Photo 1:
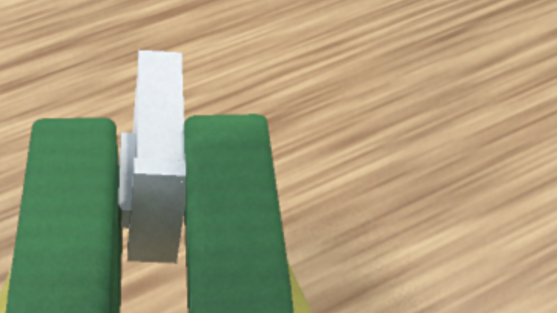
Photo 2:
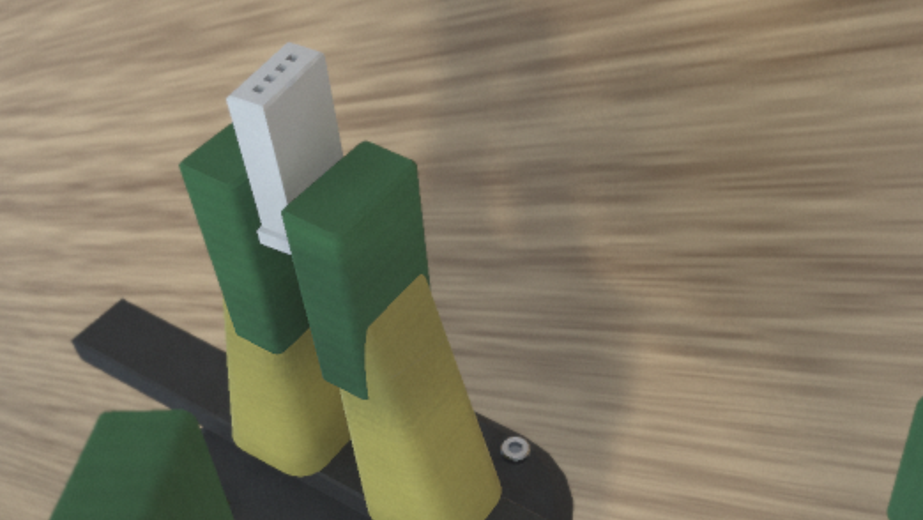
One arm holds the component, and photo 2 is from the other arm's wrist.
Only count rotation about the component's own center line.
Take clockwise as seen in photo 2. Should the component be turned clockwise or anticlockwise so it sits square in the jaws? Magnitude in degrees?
6° clockwise
